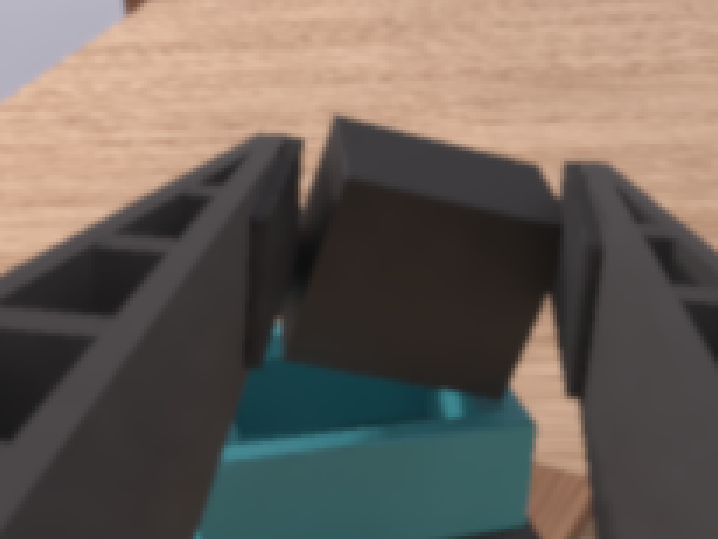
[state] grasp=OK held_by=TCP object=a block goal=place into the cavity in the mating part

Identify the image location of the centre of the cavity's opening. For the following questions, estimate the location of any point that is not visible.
(347, 374)
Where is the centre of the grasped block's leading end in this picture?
(386, 340)
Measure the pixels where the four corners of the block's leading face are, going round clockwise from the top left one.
(277, 281), (475, 321), (502, 402), (281, 362)
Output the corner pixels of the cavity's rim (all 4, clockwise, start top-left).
(218, 348), (434, 327), (483, 402), (241, 432)
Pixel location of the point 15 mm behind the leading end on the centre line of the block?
(428, 231)
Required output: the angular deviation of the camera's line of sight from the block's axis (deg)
58
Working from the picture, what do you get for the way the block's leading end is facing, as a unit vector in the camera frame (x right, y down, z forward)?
[-0.32, 0.90, 0.30]
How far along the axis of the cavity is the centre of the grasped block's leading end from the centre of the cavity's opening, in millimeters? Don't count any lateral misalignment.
4.1 mm
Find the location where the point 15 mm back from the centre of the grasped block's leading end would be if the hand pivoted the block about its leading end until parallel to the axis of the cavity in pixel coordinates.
(396, 222)
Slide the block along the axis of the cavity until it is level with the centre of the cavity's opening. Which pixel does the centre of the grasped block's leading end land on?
(383, 371)
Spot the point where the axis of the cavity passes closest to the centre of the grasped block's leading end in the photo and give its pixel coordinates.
(350, 343)
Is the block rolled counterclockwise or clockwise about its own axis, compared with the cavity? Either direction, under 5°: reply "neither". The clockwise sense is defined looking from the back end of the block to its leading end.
Clockwise
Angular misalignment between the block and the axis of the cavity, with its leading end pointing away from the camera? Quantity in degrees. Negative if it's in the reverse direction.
4
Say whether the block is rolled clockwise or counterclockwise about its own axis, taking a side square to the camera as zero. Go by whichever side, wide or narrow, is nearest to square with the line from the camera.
Counterclockwise
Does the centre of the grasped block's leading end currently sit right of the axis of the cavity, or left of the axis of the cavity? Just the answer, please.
Right
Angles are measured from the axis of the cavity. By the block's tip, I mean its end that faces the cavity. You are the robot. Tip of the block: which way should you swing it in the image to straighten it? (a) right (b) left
a
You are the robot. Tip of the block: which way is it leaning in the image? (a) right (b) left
b
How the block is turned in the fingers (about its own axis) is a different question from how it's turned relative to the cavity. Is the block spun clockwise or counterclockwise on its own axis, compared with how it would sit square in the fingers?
Counterclockwise
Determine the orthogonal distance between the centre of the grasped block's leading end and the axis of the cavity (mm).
4.4
